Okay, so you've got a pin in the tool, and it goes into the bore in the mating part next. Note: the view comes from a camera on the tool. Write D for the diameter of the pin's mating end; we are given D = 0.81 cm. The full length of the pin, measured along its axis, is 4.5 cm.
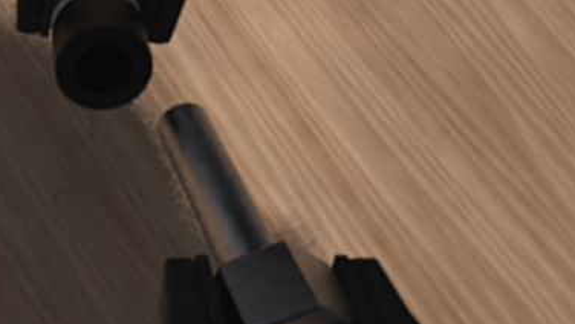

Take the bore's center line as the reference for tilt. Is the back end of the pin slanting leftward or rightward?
It slants rightward.
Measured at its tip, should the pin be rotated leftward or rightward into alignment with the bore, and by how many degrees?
Rightward, 7°
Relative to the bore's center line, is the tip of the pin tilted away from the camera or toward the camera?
toward
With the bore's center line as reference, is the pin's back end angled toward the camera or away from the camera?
away
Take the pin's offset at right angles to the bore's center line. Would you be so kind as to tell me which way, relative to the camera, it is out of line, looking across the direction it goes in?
Away from the camera
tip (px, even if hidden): (181, 121)
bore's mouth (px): (104, 69)
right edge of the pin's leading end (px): (202, 114)
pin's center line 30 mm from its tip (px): (250, 262)
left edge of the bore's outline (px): (75, 76)
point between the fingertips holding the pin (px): (265, 279)
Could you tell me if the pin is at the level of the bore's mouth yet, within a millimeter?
yes
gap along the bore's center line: 1 mm
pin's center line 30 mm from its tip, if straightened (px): (219, 252)
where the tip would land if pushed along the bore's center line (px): (180, 117)
